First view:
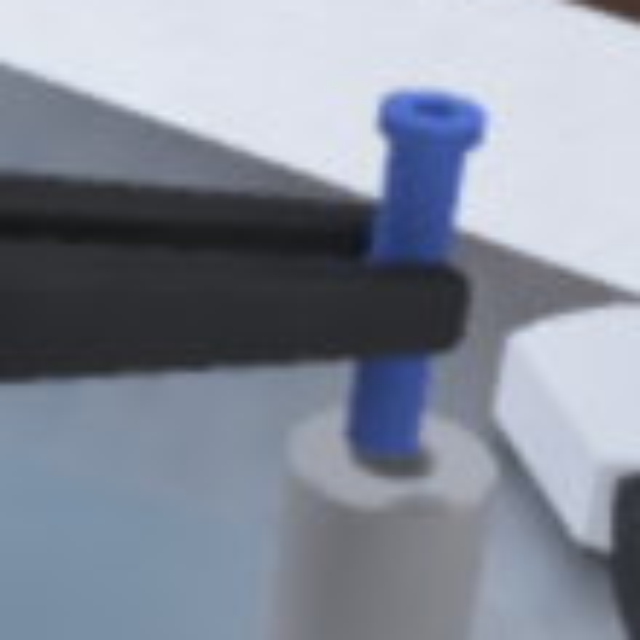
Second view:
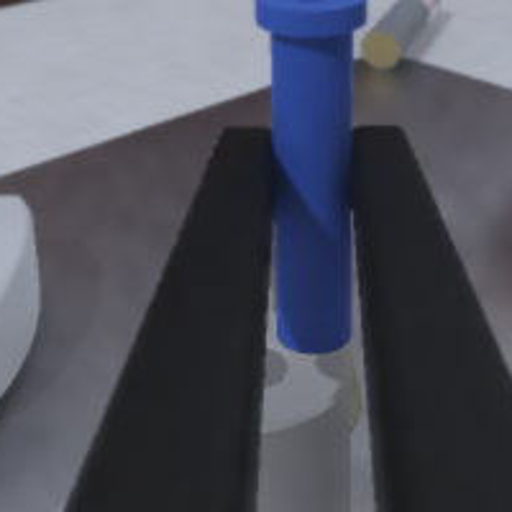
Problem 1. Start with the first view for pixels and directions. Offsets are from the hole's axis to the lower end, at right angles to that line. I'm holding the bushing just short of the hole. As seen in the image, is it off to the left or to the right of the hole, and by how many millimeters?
To the left, 1.3 mm

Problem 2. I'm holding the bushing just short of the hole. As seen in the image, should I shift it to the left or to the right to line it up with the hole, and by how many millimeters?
To the right, 1.3 mm

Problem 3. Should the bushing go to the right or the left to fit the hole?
It should go to the right.

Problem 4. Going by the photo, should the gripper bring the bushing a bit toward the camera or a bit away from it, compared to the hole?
A bit away from the camera, 7.2 mm.

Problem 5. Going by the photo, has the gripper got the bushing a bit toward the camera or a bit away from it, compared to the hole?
A bit toward the camera, 7.2 mm.
